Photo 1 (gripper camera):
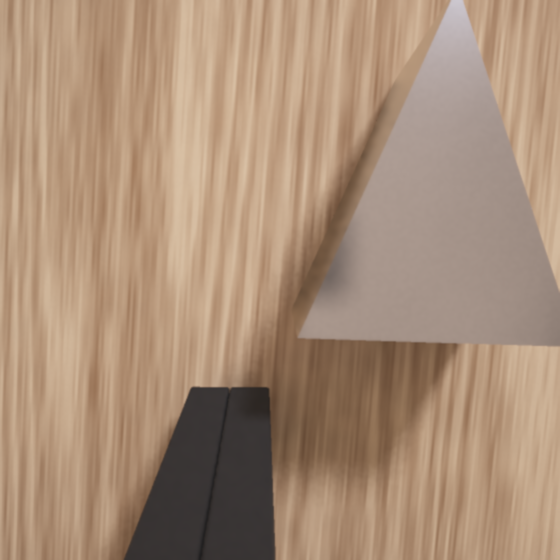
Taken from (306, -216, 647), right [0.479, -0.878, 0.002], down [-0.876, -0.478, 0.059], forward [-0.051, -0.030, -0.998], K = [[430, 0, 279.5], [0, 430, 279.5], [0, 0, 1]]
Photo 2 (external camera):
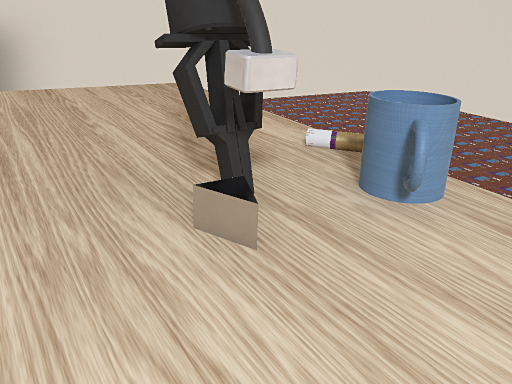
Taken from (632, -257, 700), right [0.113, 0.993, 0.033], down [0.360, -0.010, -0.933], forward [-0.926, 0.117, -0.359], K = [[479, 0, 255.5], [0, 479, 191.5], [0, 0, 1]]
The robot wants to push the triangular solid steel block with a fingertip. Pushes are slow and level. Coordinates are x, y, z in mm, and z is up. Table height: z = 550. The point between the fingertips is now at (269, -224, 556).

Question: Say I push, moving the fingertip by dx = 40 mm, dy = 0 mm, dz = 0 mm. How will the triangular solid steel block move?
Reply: It slides, and turns clockwise by about 35° (seen from above).
